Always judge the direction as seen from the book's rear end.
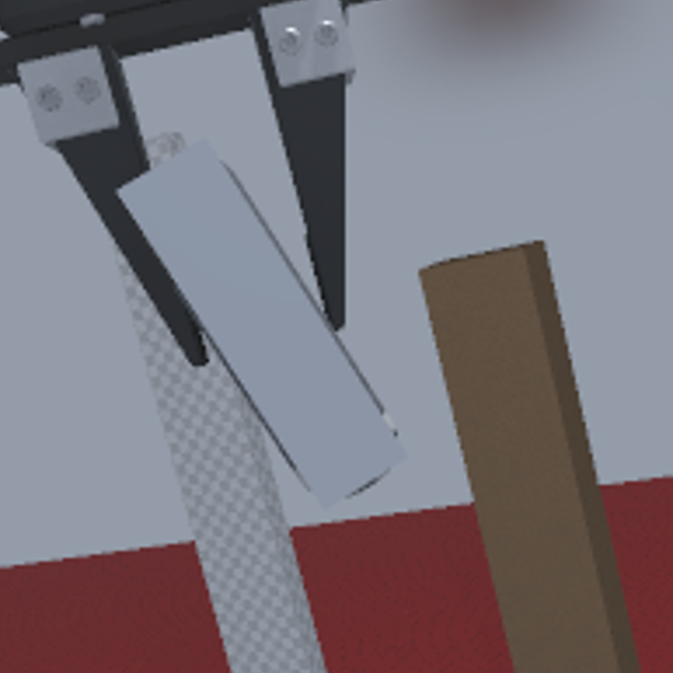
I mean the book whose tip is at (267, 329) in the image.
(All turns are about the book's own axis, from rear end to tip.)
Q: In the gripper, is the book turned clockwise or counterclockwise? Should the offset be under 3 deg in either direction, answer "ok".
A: clockwise

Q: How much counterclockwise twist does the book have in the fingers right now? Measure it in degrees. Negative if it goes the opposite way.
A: -17

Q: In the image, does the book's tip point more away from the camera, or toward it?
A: toward
